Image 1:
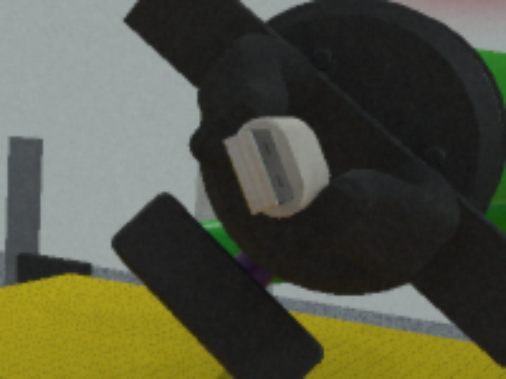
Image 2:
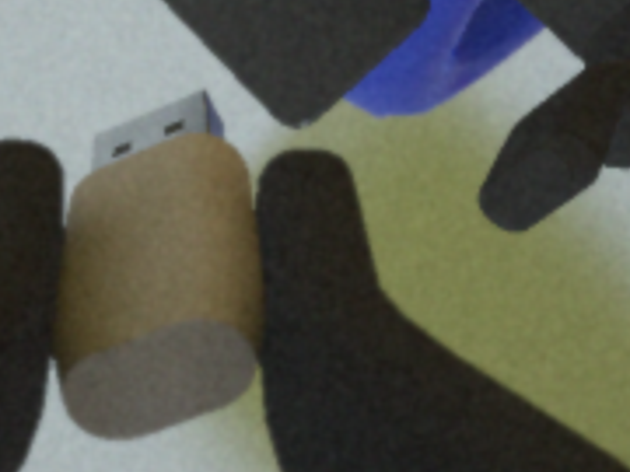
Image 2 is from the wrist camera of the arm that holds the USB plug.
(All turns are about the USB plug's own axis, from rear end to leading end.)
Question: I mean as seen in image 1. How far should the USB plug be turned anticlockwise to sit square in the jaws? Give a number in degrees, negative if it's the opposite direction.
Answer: +27
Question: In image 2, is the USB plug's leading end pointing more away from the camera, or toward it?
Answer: away
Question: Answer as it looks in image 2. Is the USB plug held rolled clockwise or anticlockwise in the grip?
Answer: anticlockwise
